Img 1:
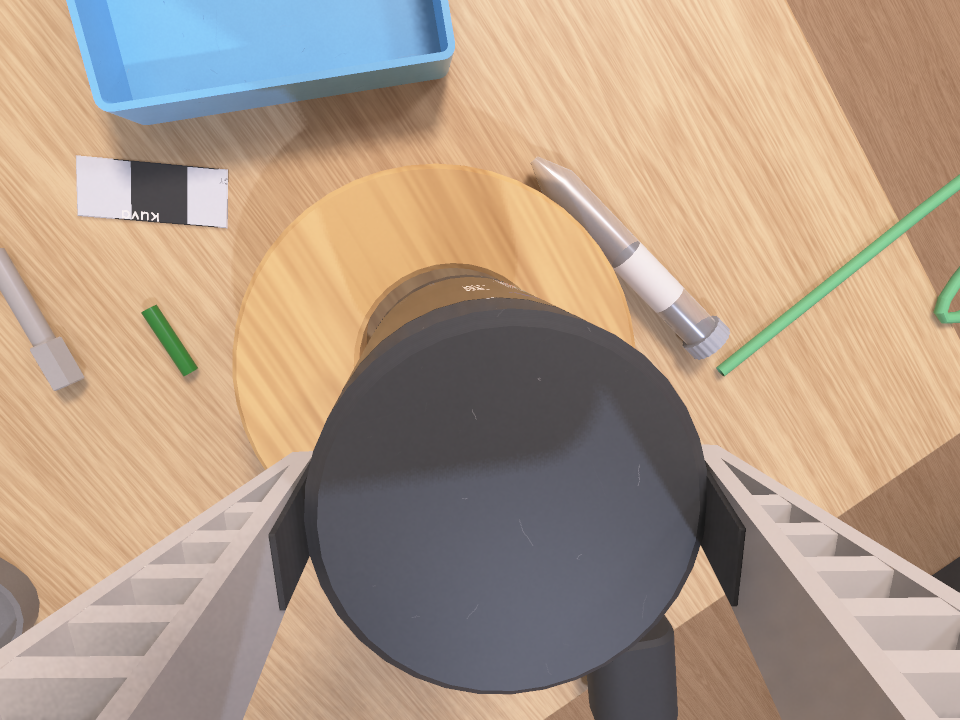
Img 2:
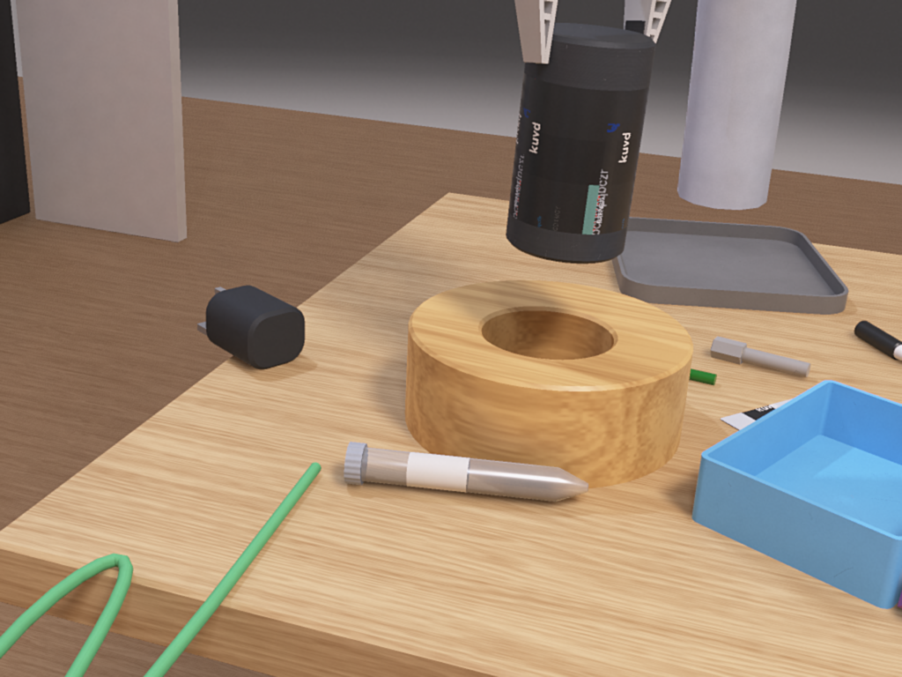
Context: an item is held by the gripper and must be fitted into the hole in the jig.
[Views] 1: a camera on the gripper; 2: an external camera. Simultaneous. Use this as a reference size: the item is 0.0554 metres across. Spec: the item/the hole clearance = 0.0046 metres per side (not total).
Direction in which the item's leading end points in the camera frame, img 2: [-0.09, 0.92, 0.39]
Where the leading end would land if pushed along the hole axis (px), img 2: (555, 335)

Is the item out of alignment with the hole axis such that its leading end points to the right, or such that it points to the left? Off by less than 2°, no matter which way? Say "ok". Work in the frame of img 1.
ok
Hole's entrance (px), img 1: (454, 362)
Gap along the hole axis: 45.9 mm

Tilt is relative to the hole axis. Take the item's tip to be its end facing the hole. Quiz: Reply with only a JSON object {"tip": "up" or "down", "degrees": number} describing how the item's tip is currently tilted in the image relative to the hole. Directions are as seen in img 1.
{"tip": "down", "degrees": 1.6}
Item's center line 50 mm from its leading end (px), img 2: (578, 139)
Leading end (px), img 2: (564, 245)
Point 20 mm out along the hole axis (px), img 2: (551, 292)
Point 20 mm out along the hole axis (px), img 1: (458, 375)
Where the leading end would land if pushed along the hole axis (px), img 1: (454, 345)
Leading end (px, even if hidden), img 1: (466, 375)
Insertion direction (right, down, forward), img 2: [-0.05, 0.92, 0.38]

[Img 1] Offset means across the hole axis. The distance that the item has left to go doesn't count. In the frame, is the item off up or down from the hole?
up

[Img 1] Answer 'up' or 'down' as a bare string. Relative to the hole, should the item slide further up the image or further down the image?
down
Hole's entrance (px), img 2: (547, 331)

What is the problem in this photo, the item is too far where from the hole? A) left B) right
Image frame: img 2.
B

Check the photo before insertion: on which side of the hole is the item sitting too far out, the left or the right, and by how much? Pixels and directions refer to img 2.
The right, 3.9 mm
